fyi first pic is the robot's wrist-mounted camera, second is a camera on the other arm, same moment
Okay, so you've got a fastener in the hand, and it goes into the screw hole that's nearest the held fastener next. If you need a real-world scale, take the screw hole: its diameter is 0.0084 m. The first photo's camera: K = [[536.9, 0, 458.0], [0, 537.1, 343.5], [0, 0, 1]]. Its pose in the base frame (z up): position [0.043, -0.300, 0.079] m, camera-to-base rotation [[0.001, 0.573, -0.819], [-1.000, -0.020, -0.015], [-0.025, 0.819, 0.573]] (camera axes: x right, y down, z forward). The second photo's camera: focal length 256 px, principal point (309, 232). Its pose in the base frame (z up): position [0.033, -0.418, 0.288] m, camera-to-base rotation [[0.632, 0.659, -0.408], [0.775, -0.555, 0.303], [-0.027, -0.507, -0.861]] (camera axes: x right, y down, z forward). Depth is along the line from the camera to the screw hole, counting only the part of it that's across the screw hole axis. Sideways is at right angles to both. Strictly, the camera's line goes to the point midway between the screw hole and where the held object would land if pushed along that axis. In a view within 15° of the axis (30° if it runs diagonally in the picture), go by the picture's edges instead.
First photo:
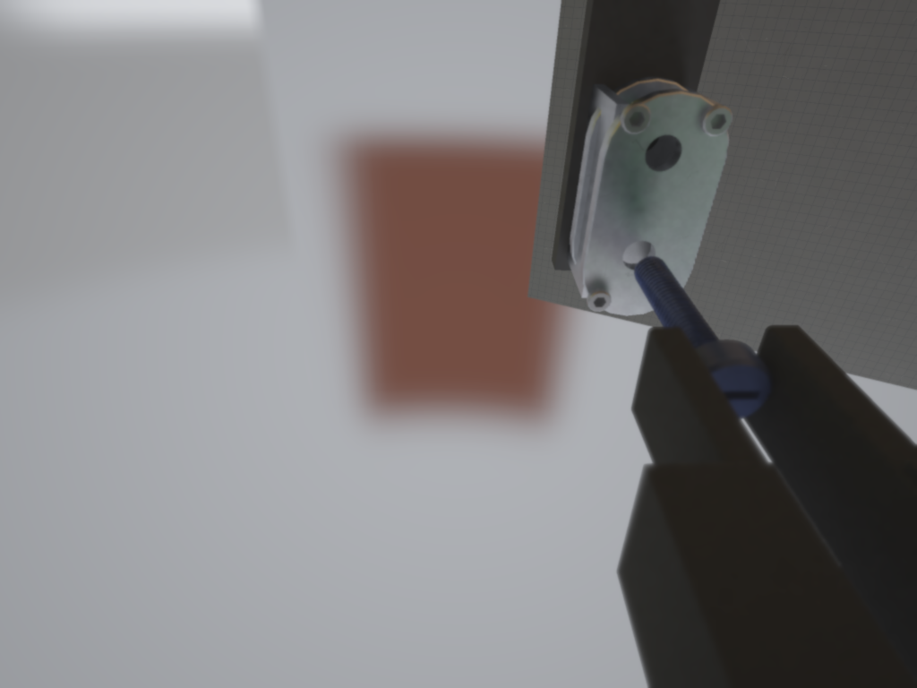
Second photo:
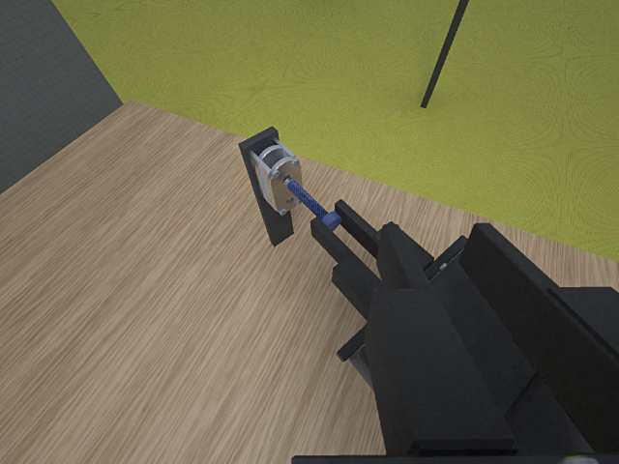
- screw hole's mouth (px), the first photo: (639, 255)
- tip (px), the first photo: (649, 269)
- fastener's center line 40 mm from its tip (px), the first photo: (710, 366)
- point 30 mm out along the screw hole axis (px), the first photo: (678, 317)
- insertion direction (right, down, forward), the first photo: [0.00, -0.57, 0.82]
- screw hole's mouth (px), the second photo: (287, 179)
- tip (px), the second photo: (291, 184)
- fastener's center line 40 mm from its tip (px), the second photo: (325, 217)
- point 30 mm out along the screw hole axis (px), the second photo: (312, 203)
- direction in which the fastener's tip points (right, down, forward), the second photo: [-0.63, -0.66, 0.41]
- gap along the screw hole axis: 6 mm
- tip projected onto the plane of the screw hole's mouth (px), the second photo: (286, 179)
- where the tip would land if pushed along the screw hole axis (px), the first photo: (642, 259)
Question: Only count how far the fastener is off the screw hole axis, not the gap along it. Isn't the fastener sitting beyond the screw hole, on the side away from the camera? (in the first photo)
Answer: Yes
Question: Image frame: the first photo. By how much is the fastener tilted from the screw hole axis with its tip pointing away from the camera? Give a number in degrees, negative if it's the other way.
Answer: 0.0
